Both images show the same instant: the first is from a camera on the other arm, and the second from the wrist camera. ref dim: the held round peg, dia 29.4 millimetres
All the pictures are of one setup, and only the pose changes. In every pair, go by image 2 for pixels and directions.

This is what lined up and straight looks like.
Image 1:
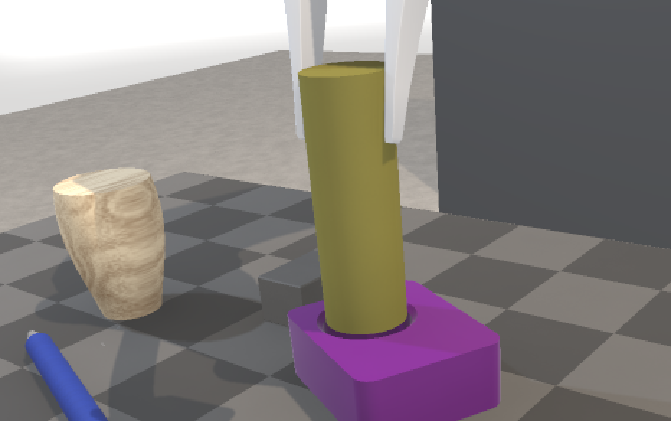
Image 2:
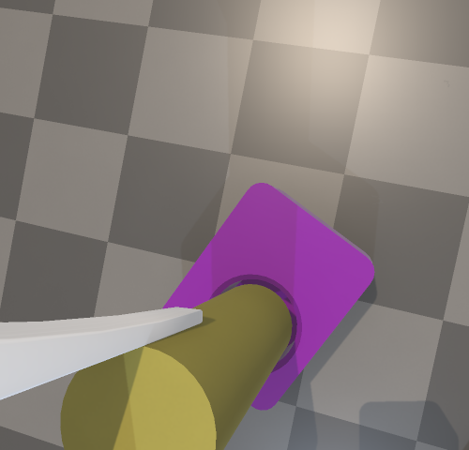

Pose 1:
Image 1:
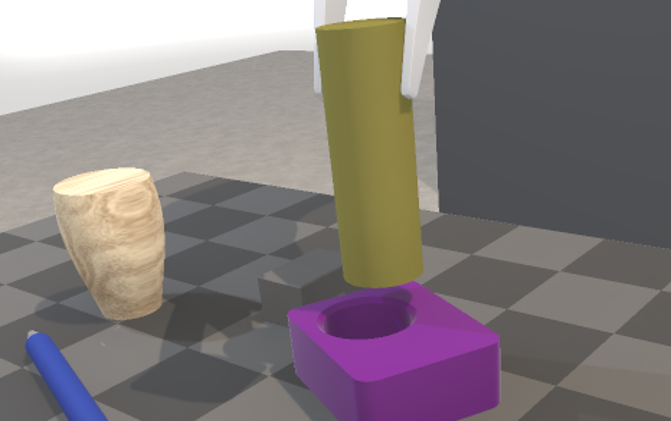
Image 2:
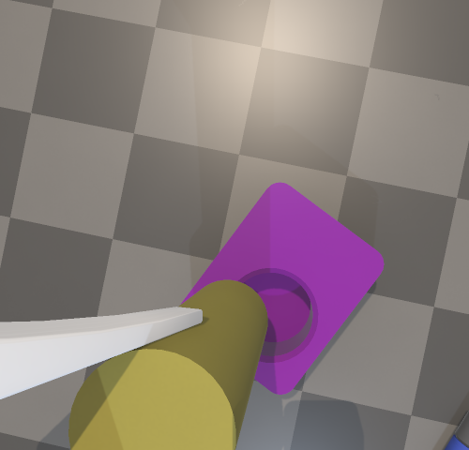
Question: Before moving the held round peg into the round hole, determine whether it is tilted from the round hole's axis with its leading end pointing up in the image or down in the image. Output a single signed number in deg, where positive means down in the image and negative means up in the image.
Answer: -1.2
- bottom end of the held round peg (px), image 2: (227, 320)
